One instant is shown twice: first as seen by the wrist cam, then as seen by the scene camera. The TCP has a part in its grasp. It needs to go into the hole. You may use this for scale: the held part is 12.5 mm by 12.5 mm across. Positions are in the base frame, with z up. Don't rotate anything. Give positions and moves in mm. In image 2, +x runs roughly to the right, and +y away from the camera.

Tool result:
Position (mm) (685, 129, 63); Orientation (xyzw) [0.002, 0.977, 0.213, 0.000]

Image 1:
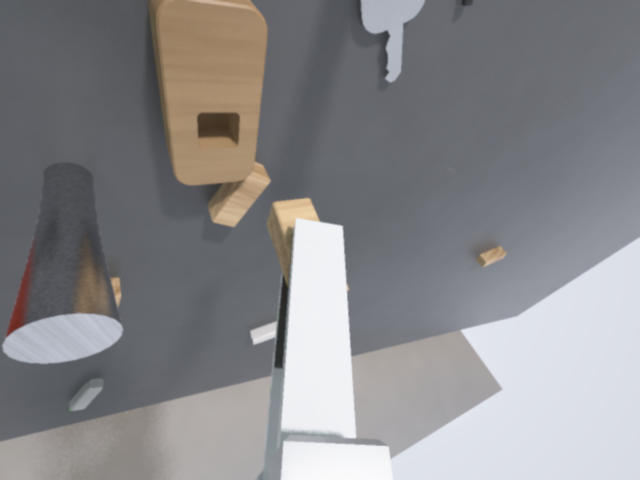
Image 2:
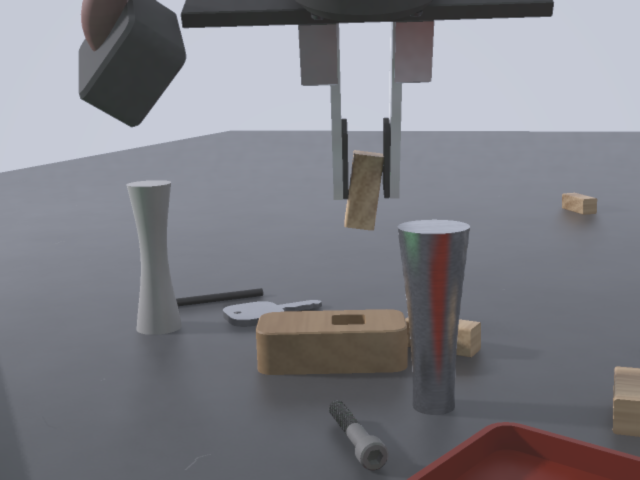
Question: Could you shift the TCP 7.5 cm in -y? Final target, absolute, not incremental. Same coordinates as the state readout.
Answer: (685, 54, 63)
